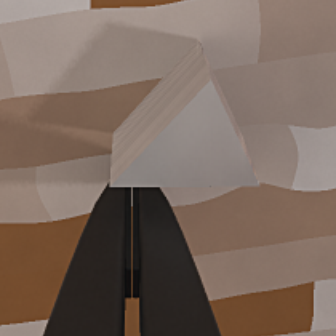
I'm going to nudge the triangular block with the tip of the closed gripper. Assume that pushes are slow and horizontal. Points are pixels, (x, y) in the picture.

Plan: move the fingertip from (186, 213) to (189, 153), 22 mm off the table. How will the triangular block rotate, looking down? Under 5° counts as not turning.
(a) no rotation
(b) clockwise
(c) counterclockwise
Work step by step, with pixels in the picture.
In the picture, it goes mostly up.
The center of mass is at (188, 126). Projected to the push's height, it's at (190, 136).
The push's line passes through the center of mass.
Pushing up, through the center of mass, slides it with almost no turn.
Answer: a
